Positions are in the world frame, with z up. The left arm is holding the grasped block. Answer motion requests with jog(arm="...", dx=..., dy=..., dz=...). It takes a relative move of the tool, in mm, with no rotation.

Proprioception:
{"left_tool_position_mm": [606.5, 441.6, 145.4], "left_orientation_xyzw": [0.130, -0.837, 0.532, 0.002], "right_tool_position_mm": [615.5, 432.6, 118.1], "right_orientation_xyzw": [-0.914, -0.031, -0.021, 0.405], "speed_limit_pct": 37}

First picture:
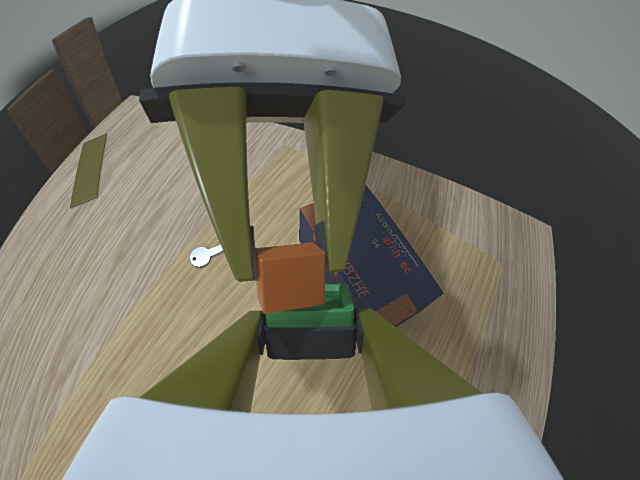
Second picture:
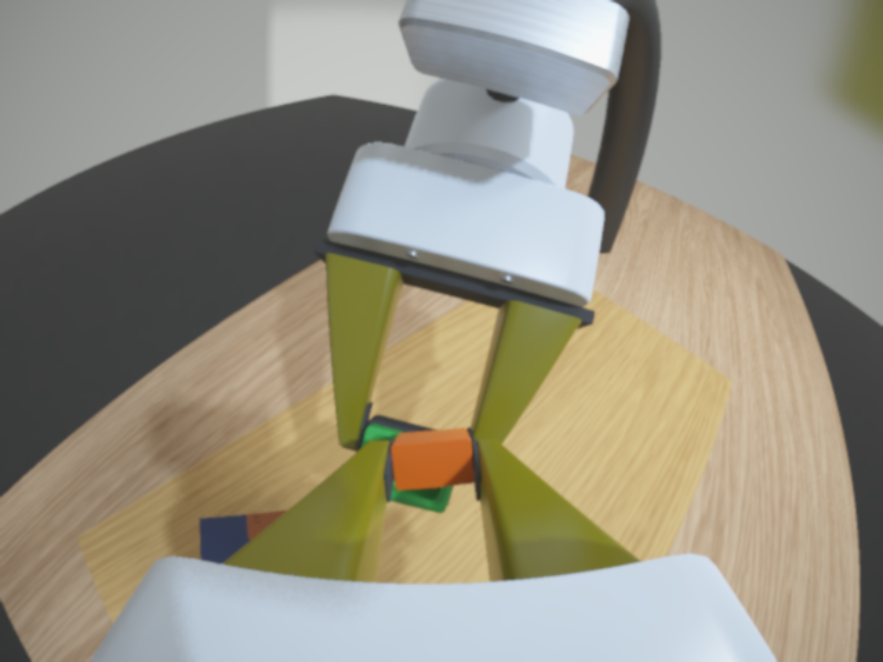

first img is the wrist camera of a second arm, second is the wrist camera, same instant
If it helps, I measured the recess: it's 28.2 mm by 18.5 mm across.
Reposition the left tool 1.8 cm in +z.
jog(arm="left", dx=0.0, dy=0.0, dz=18.0)
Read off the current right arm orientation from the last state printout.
[-0.914, -0.031, -0.021, 0.405]
